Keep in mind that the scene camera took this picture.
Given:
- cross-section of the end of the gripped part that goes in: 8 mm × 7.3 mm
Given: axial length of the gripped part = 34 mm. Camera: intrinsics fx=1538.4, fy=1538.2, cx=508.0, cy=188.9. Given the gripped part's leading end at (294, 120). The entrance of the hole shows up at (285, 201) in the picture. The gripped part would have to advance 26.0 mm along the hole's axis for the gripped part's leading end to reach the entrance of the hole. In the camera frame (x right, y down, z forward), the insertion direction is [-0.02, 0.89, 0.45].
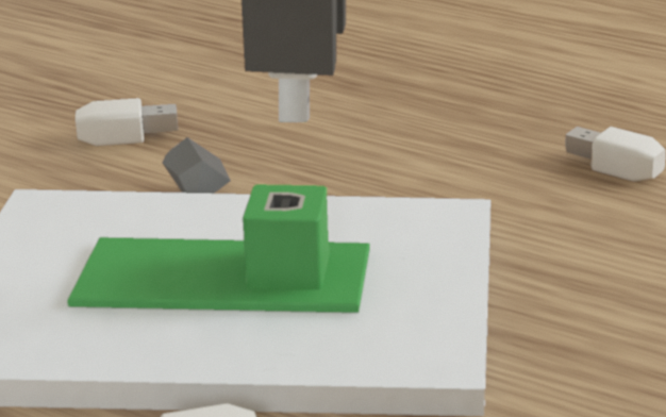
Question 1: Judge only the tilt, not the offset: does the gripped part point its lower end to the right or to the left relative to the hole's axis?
Left

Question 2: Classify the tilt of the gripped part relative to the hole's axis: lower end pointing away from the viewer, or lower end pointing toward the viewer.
Toward

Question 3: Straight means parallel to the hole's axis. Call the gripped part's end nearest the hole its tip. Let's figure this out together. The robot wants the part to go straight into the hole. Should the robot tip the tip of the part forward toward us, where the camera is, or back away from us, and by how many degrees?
Back away from us, 15.2 degrees.

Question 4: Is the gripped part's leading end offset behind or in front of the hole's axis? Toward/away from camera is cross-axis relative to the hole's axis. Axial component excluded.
In front

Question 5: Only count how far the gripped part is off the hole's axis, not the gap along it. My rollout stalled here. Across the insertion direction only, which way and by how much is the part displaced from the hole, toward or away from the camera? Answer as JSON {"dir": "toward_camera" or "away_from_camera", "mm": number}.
{"dir": "toward_camera", "mm": 3.4}
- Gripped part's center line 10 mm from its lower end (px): (294, 83)
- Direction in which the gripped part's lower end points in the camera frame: [-0.03, 0.98, 0.19]
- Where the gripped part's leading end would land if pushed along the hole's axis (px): (298, 206)
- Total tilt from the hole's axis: 15.4 deg
